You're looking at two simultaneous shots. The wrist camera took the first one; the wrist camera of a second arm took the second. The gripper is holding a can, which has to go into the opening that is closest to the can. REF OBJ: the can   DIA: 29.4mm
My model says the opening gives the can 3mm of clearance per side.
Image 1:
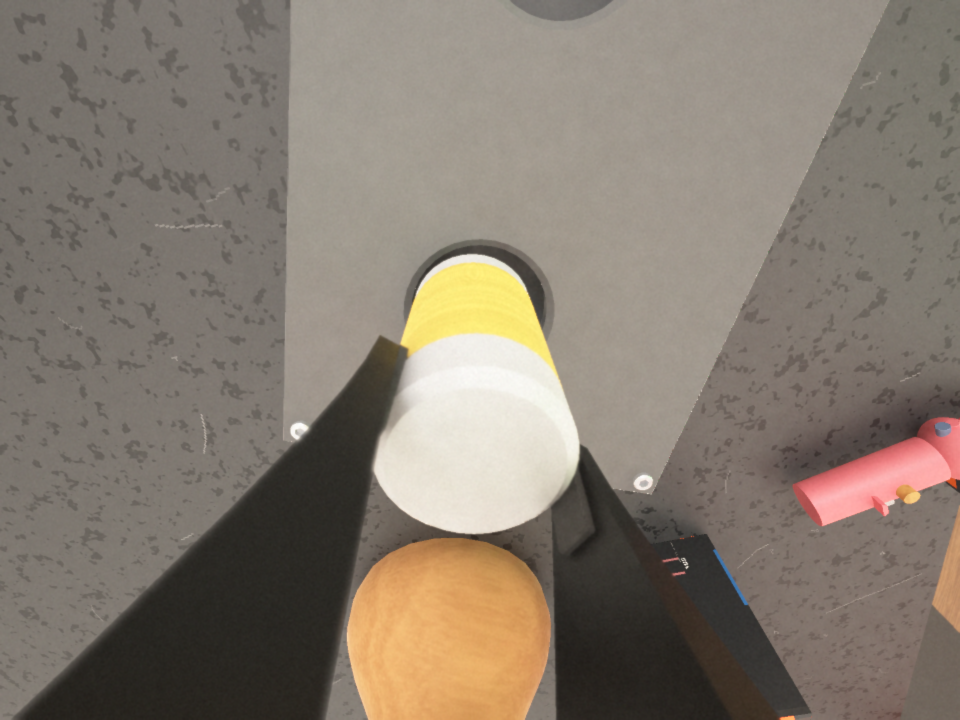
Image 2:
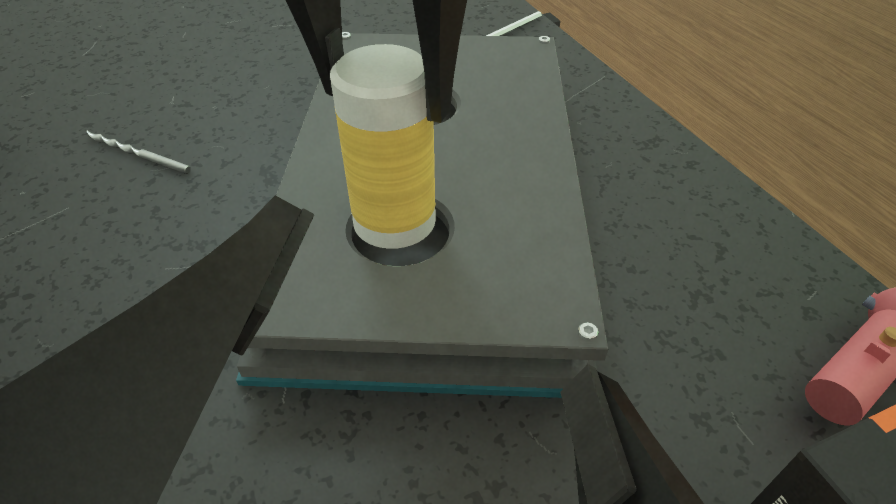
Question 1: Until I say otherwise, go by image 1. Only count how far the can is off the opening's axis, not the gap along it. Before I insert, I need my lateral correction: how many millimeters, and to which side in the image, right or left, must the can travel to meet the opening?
1.7 mm, right
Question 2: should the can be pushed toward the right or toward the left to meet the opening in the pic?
toward the right
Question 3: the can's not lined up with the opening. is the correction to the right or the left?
to the right
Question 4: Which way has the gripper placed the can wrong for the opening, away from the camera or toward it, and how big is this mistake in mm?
Toward the camera, 1.8 mm.
